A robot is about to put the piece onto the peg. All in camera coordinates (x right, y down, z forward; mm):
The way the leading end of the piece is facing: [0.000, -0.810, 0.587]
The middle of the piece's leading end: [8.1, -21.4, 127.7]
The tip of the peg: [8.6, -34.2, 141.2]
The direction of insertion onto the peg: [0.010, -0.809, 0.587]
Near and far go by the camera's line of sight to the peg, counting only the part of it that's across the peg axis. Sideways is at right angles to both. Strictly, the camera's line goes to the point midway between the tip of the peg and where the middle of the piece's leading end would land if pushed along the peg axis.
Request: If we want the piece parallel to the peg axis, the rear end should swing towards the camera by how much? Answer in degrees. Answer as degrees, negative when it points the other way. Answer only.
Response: 0

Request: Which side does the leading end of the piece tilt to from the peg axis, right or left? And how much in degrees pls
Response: Left, 1 degree

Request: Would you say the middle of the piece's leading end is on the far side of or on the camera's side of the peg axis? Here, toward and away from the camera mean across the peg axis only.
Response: Camera's side
